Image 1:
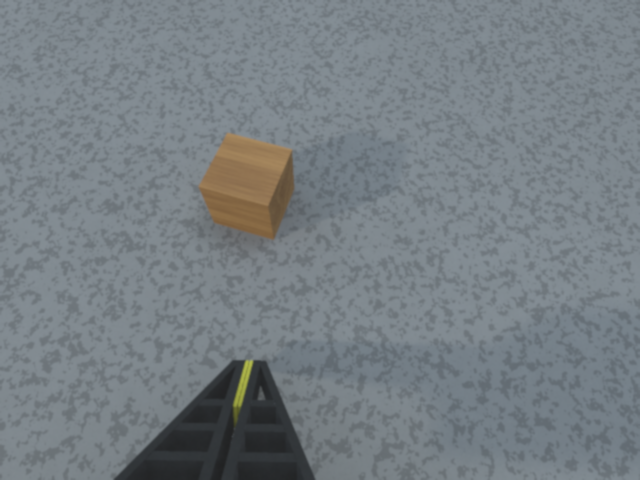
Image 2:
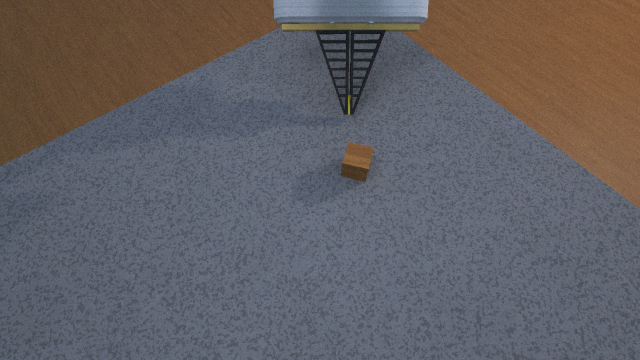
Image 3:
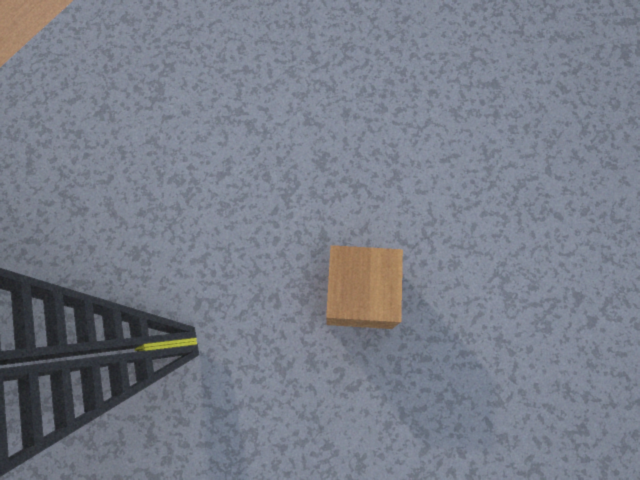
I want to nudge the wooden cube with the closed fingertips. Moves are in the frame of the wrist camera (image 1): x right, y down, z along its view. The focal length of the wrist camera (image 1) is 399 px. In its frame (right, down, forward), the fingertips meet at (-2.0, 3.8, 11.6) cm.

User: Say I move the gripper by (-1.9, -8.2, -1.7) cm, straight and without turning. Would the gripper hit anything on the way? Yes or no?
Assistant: No
